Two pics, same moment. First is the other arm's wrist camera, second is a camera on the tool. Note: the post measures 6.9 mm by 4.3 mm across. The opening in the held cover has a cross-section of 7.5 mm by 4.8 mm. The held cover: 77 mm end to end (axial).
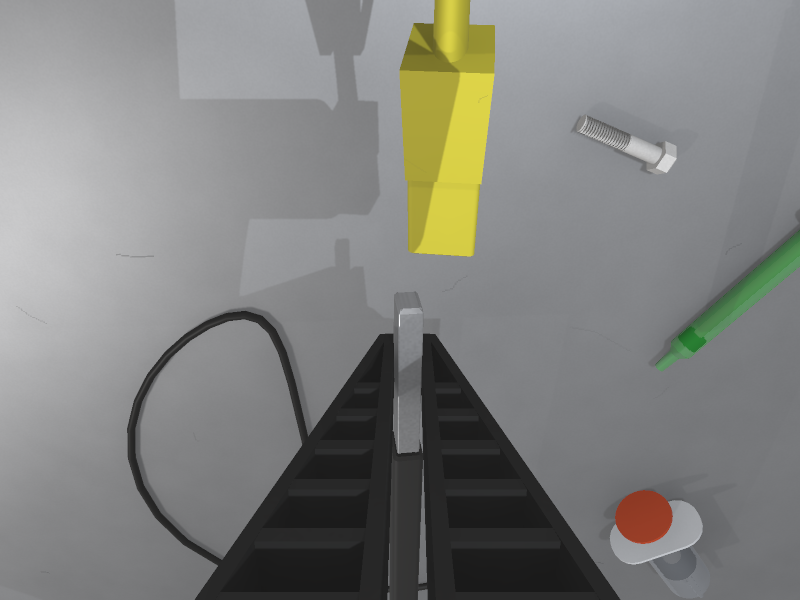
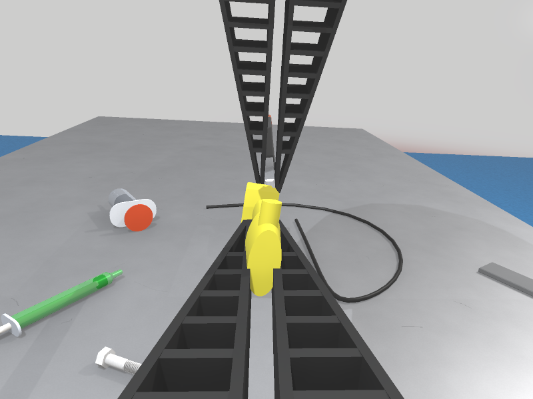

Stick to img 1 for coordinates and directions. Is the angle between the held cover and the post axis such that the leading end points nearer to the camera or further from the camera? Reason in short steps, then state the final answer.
If it were straight, the held cover would be seen about 67° from end-on
It's seen about 54° from end-on
Its back end leans 67 - 54 = 13° nearer to the camera, so its leading end points further from the camera
So: Further
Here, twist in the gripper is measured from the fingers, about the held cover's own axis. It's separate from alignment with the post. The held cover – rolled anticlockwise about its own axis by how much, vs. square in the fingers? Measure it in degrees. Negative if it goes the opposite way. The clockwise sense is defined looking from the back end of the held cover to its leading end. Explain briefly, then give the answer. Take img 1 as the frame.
Across its leading end, its midline runs from [412, 229] to [475, 233]
Square in the fingers, that would run from [411, 232] to [475, 230]
So it's rolled about 9° clockwise
So: -9
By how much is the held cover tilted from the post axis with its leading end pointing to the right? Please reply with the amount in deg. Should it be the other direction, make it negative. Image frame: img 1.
1
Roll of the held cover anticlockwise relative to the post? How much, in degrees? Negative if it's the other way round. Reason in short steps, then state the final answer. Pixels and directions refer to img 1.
Across its leading end, its midline runs from [412, 229] to [475, 233]
Matched to the post, that would run from [412, 234] to [474, 228]
So it's rolled about 14° clockwise
So: -14
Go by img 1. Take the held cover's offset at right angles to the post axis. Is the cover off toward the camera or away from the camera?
away from the camera
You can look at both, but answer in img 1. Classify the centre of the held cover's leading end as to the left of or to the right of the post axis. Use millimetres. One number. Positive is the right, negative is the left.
5.4
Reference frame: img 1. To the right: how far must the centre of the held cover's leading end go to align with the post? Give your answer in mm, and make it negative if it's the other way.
-5.4
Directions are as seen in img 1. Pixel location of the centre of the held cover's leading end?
[443, 231]
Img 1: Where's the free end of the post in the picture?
[408, 300]
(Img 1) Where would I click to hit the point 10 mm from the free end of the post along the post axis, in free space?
[409, 246]
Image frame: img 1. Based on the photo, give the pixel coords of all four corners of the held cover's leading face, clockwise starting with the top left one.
[416, 206], [476, 210], [474, 258], [407, 254]
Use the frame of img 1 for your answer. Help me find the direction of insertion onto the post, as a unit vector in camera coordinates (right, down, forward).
[-0.01, 0.87, 0.50]
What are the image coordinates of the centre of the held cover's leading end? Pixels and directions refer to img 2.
[257, 199]
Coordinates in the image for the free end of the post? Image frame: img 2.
[270, 187]
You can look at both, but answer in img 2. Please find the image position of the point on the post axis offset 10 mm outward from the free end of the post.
[270, 196]
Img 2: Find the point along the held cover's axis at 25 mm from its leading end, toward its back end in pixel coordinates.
[258, 212]
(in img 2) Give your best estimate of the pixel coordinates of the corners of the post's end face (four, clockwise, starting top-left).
[265, 180], [273, 180], [274, 193], [266, 193]
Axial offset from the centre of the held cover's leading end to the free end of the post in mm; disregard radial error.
12.6 mm
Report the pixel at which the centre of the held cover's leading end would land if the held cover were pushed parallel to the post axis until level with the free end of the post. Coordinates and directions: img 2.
[257, 187]
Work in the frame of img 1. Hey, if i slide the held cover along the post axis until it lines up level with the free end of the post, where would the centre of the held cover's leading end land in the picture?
[440, 298]
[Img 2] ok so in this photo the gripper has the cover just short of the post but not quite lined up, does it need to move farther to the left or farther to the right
farther to the right
